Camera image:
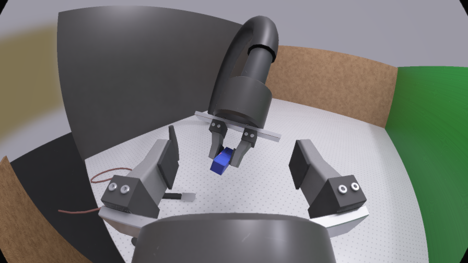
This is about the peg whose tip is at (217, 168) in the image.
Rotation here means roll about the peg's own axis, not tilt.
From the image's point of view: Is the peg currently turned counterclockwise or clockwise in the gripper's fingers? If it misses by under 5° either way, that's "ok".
clockwise
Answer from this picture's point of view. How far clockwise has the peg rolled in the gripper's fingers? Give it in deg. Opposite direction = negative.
9
